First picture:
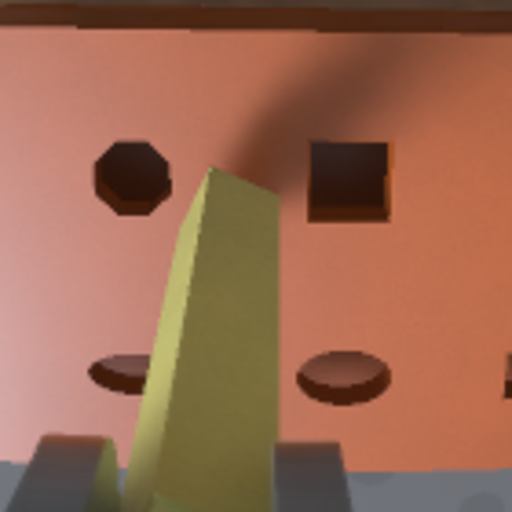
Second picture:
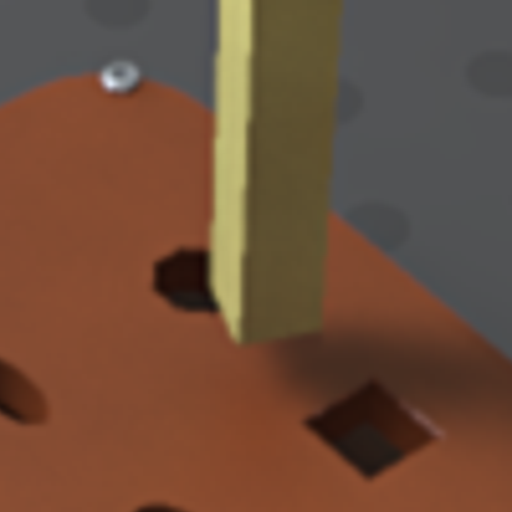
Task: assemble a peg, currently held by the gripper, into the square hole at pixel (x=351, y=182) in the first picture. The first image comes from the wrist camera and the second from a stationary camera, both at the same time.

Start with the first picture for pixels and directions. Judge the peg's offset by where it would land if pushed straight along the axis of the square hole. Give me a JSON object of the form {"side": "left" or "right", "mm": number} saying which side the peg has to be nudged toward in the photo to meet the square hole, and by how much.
{"side": "right", "mm": 16.5}
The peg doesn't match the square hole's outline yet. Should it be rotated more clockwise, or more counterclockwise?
It should be rotated more counterclockwise.
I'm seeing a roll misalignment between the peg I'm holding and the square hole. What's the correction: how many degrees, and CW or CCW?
24° CCW
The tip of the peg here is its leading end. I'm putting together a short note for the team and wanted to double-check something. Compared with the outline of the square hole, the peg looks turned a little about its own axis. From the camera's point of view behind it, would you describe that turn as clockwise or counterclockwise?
Clockwise
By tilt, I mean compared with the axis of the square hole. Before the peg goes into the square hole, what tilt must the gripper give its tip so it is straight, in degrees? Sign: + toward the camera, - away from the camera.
-4°
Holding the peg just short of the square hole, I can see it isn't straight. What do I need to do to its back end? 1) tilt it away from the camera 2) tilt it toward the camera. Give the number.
2
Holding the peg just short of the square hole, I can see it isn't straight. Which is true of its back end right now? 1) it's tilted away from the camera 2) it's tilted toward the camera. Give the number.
1
